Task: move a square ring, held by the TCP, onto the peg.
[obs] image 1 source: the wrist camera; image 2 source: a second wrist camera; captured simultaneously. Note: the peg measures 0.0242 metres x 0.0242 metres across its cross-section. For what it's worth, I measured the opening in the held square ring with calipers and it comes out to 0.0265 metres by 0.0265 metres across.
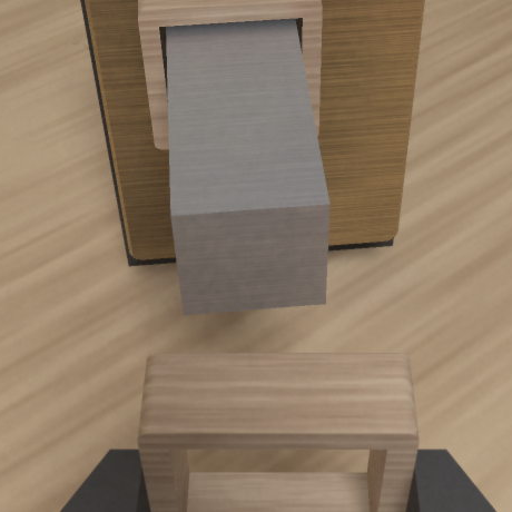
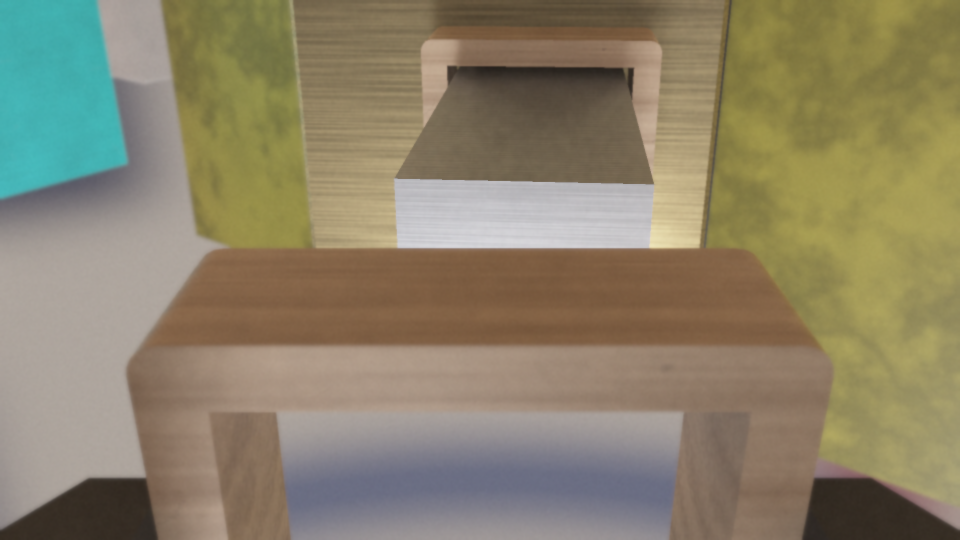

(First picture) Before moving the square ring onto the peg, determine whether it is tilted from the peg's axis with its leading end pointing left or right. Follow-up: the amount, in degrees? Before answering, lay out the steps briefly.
Leading end at (278, 423)
10 mm back along its center line: (278, 489)
If it were straight, that would be at (285, 489)
The difference has a component of 7.1 px left
At about 7.53 px/mm, that's 7.1 / 7.53 = 0.9 mm
Its rear end leans asin(0.9 / 10) = 5° that way, so its leading end points right
Answer: Right, 5°

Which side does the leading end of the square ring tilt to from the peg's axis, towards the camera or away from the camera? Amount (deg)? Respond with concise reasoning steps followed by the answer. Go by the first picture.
Leading end at (278, 423)
10 mm back along its center line: (278, 489)
If it were straight, that would be at (285, 489)
The difference has a component of 0.4 px towards the camera
At about 3.7 px/mm, that's 0.4 / 3.7 = 0.1 mm
Its rear end leans asin(0.1 / 10) = 1° that way, so its leading end points away from the camera
Answer: Away, 1°

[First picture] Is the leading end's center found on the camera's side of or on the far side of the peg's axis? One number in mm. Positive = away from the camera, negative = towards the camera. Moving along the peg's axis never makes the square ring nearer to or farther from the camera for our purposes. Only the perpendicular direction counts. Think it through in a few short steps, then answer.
The first picture: leading end at (278, 423), peg at (252, 262)
The second picture: leading end at (479, 476), peg at (521, 298)
Let g be the gap along the axis, d the offset away from the first picture's camera, and s the offset to the right in the first picture
s ≈ 1.2 mm
In the first picture it looks 22.8 mm out along the axis: 0.75 g + 0.66 d = 22.8
In the second picture it looks 12.3 mm out along the axis: 0.44 g - 0.89 d + 0.13 s = 12.3
Solving: g = 29.6 mm, d = 1.0 mm
Answer: 1.0

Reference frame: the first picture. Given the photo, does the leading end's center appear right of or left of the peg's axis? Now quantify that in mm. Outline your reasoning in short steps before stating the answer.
Leading end at (278, 423), peg at (252, 262)
Gap along the axis ≈ 29.4 mm
Pushed straight on, it lands at (260, 266)
Its miss has a component of 7.5 px right
Scale that way ≈ 6.22 px/mm
Offset = 7.5 / 6.22 = 1.2 mm
Answer: Right, 1.2 mm

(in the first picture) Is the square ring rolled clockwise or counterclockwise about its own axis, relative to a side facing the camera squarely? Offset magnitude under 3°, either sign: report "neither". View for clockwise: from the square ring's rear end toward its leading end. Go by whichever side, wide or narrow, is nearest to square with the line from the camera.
neither
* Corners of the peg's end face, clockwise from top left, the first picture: (170, 215), (330, 204), (325, 304), (183, 315)
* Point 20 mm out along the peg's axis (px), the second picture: (507, 411)
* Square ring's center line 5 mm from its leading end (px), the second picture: (479, 527)
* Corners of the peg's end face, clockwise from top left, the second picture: (394, 178), (654, 184), (637, 407), (405, 397)
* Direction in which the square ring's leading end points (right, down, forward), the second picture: [0.00, -0.42, 0.91]
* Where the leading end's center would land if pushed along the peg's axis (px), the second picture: (508, 289)

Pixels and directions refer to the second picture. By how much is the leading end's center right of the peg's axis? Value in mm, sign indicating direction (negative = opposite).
-1.3

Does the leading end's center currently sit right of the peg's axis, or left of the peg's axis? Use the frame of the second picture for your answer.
Left
